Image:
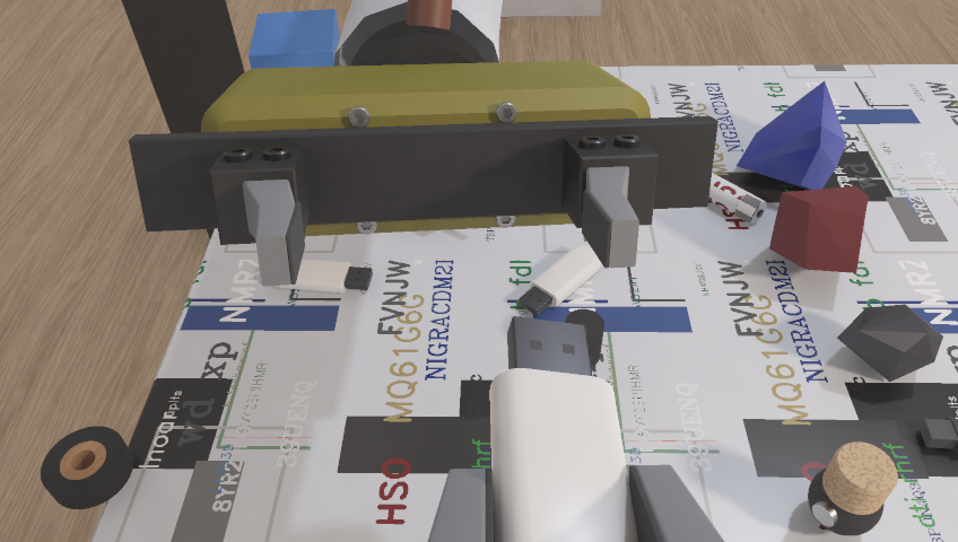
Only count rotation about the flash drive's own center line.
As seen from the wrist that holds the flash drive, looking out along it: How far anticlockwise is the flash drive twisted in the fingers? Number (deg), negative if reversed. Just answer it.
-12.5

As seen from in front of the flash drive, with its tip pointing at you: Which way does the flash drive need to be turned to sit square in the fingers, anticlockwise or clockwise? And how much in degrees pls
12.5° clockwise

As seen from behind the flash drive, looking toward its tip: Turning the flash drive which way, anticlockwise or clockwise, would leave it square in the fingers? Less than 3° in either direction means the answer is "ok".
anticlockwise

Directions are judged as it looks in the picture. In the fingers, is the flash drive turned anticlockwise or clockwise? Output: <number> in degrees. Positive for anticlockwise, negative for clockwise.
-12.5
